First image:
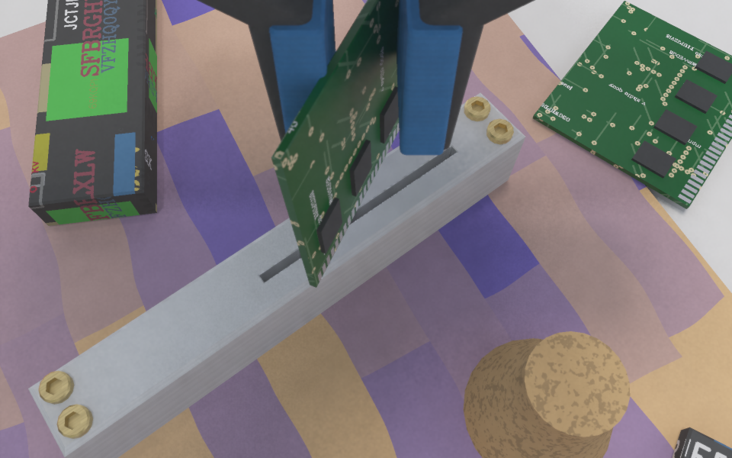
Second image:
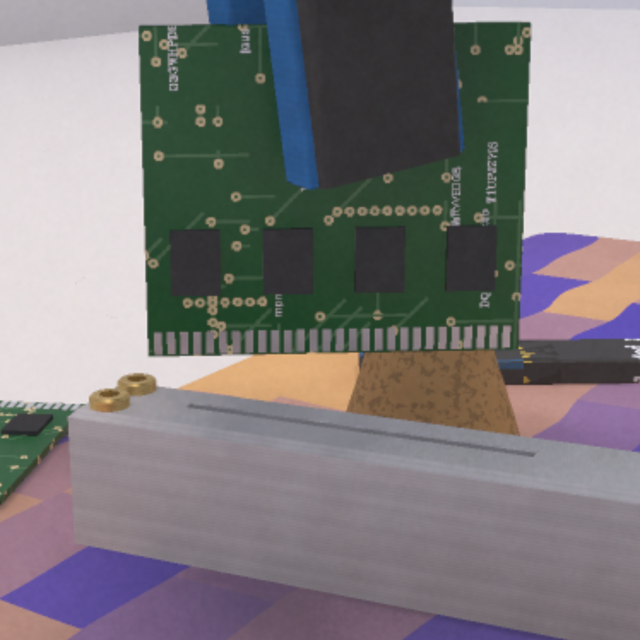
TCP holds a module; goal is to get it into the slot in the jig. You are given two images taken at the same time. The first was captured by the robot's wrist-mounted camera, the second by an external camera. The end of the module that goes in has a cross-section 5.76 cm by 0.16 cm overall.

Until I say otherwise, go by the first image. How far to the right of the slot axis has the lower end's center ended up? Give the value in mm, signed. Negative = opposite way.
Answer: 1.9

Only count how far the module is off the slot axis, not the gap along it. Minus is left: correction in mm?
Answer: -1.9 mm

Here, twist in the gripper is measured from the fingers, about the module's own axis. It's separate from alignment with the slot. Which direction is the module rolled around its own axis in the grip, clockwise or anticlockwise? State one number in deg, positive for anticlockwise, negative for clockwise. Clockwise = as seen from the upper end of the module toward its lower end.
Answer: -25

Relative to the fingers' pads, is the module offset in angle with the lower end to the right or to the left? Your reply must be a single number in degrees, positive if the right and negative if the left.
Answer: 2

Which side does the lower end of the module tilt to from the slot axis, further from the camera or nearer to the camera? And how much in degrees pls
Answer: 0°

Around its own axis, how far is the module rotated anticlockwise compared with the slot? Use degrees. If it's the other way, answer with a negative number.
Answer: 28

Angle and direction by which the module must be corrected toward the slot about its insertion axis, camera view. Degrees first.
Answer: 28° clockwise

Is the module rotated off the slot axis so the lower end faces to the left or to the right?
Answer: Right

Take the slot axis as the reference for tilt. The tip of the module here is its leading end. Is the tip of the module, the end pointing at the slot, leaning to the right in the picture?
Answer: Yes

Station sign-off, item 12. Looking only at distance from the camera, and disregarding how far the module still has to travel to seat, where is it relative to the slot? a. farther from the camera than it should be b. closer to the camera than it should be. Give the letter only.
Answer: a
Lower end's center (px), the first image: [370, 177]
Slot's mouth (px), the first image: [362, 210]
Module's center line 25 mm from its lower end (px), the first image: [368, 111]
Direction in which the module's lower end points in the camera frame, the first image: [0.03, 0.43, 0.90]
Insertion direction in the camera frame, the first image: [0.00, 0.43, 0.90]
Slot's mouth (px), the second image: [352, 428]
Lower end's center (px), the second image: [334, 351]
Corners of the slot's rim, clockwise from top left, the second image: [188, 407], [194, 403], [533, 451], [530, 456]
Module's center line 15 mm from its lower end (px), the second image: [334, 258]
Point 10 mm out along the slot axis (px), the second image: [352, 367]
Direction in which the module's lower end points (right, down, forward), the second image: [0.00, 0.97, 0.25]
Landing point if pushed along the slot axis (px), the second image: [334, 426]
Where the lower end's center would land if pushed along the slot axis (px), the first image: [370, 202]

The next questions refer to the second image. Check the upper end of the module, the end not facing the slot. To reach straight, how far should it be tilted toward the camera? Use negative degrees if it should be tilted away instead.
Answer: -2°

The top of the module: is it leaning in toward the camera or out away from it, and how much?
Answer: In toward the camera, 2 degrees
